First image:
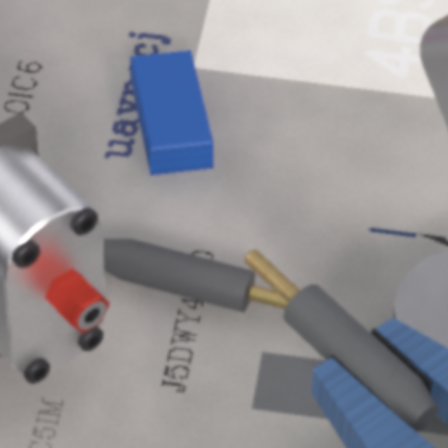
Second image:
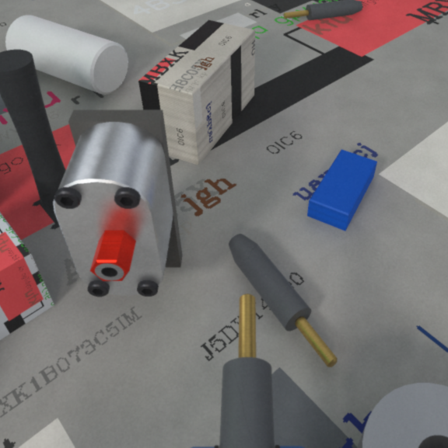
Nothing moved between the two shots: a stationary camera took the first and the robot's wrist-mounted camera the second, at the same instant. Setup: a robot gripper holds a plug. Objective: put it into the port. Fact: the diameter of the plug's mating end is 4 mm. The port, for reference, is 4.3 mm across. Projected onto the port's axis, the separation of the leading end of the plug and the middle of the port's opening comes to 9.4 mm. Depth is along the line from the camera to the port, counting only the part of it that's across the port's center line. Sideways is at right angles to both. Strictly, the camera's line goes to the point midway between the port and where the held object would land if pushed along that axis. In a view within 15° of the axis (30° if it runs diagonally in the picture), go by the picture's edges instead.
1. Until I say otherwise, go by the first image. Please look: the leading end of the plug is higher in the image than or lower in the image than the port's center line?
higher
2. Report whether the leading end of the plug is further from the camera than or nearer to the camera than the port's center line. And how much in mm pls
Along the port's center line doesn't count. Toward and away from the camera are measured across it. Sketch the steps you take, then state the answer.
The first image: leading end at (249, 254), port at (92, 315)
The second image: leading end at (247, 296), port at (109, 272)
Let g be the gap along the axis, d the offset away from the first image's camera, and s the offset downward in the first image
s ≈ -33.5 mm
In the first image it looks 14.7 mm out along the axis: 0.85 g + 0.53 d + 0.03 s = 14.7
In the second image it looks 33.6 mm across the axis (right is positive): 0.72 d - 0.7 s = 33.6
Solving: g = 9.7 mm, d = 14.1 mm
=> further, 14.1 mm
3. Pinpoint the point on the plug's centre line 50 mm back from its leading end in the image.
(401, 396)
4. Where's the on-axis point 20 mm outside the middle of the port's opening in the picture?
(148, 373)
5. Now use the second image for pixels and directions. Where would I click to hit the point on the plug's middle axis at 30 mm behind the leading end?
(247, 428)
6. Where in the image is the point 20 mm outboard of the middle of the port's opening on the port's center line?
(91, 344)
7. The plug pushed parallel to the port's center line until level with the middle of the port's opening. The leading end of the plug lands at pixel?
(247, 265)
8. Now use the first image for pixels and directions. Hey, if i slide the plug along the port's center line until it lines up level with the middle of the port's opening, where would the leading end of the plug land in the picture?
(222, 229)
